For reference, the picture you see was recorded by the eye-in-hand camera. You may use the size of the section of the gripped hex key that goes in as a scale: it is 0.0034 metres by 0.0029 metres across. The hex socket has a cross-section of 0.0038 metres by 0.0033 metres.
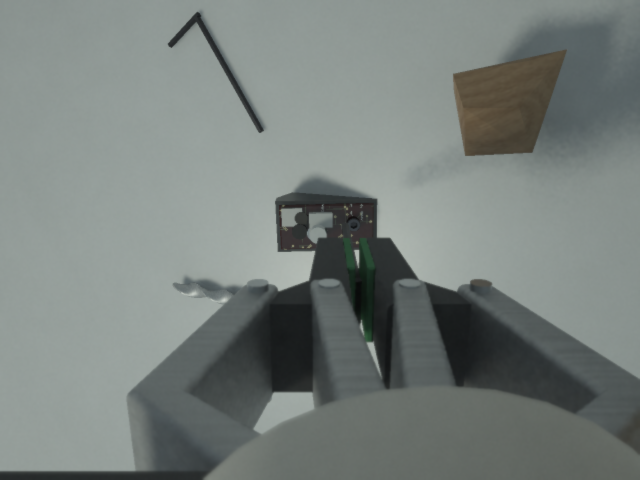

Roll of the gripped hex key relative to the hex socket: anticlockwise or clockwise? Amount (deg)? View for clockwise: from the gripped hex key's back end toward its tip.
Unclear from this view: probably between 19 deg clockwise and 15 deg anticlockwise. A closer look or another angle would help.
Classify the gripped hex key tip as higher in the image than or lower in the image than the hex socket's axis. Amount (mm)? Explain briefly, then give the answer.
Tip at (344, 225), hex socket at (353, 225)
Gap along the axis ≈ 22.3 mm
Pushed straight in, it lands at (342, 213)
Its miss has a component of 11.8 px toward the top of the picture
Scale that way ≈ 2.1 px/mm
Offset = 11.8 / 2.1 = 5.6 mm
Answer: 5.6 mm higher
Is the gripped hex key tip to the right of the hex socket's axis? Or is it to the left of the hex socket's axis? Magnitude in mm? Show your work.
Tip at (344, 225), hex socket at (353, 225)
Gap along the axis ≈ 22.3 mm
Pushed straight in, it lands at (342, 213)
Its miss has a component of 11.4 px to the left
Scale that way ≈ 2.16 px/mm
Offset = 11.4 / 2.16 = 5.3 mm
Answer: 5.3 mm left
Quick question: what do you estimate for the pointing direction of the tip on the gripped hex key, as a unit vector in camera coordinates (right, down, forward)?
[0.00, -0.28, 0.96]
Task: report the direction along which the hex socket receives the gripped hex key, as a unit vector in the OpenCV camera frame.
[0.00, -0.28, 0.96]
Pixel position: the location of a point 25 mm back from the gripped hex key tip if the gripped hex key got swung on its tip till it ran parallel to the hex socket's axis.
(348, 242)
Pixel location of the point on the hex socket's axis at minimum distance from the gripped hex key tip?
(357, 238)
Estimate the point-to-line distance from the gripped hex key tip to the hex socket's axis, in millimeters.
7.7
